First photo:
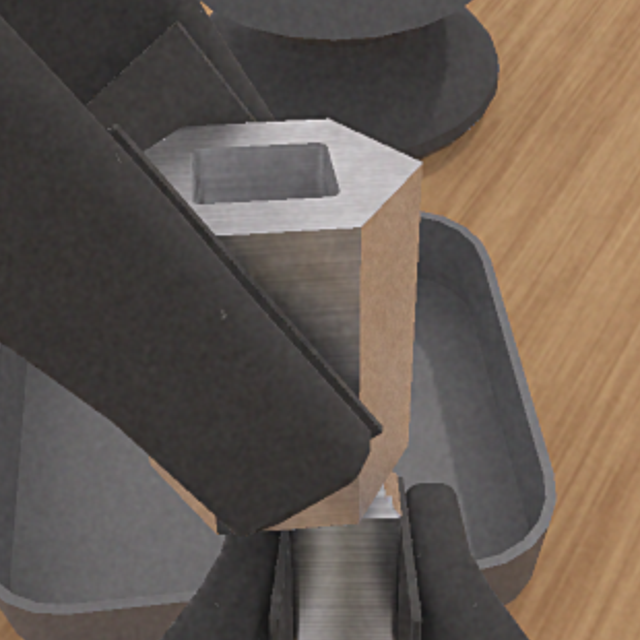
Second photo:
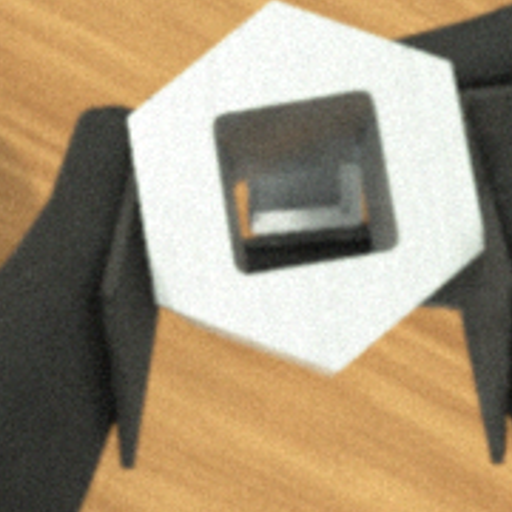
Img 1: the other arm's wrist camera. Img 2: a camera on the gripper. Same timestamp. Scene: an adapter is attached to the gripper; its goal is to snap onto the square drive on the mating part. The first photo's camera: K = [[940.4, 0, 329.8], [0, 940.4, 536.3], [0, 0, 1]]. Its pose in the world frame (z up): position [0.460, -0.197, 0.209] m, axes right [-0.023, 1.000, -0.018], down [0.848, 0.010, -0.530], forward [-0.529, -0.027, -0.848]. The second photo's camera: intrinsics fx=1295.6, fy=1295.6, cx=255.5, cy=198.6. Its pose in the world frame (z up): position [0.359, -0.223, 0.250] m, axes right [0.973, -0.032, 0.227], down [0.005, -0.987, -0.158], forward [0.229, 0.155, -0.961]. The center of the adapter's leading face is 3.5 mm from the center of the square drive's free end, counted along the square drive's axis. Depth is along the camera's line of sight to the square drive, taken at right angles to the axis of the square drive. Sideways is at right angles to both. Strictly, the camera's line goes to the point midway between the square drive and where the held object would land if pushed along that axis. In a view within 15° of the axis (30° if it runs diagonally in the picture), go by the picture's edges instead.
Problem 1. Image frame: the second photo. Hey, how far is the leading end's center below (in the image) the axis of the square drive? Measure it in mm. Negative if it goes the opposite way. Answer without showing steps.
5.6
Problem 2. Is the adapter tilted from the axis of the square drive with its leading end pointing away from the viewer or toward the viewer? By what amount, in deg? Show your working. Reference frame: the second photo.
Leading end at (306, 233)
30 mm back along its center line: (304, 187)
If it were straight, that would be at (212, 191)
The difference has a component of 75.3 px toward the viewer
At about 11.71 px/mm, that's 75.3 / 11.71 = 6.4 mm
Its tail end leans asin(6.4 / 30) = 12° that way, so its leading end points away from the viewer
Answer: 12° away
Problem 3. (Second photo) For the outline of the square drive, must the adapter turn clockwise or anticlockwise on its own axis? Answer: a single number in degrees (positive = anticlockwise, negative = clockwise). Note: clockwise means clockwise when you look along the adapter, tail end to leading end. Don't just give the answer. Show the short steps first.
Across its leading end, its midline runs from (183, 254) to (429, 212)
Matched to the square drive, that would run from (181, 240) to (431, 227)
So it's rolled about 7° anticlockwise
Answer: -7
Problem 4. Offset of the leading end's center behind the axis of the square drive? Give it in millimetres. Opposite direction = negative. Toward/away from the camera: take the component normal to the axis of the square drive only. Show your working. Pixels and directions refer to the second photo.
The second photo: leading end at (306, 233), square drive at (297, 168)
The first photo: leading end at (280, 457), square drive at (345, 479)
Let g be the gap along the axis, d the offset away from the second photo's camera, and s the offset downward in the second photo
s ≈ 5.6 mm
In the second photo it looks -4.3 mm out along the axis: 0.31 g + 0.95 d - 0.06 s = -4.3
In the first photo it looks 2.6 mm out along the axis: 0.91 g + 0.35 d + 0.22 s = 2.6
Solving: g = 3.6 mm, d = -5.3 mm
Answer: -5.3
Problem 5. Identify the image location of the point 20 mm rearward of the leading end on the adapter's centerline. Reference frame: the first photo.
(270, 299)
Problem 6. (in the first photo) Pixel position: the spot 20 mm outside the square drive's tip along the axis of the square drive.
(346, 311)
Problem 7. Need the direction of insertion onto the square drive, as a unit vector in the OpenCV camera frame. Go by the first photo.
[0.00, 0.88, 0.47]
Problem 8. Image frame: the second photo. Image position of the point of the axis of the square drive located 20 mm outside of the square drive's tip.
(241, 133)
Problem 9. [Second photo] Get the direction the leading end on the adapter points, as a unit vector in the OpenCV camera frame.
[0.04, 0.15, 0.99]
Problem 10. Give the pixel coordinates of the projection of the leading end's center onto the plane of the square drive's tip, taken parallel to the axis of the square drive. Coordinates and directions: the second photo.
(314, 237)
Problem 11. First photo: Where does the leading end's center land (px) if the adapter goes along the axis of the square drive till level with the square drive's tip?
(281, 484)
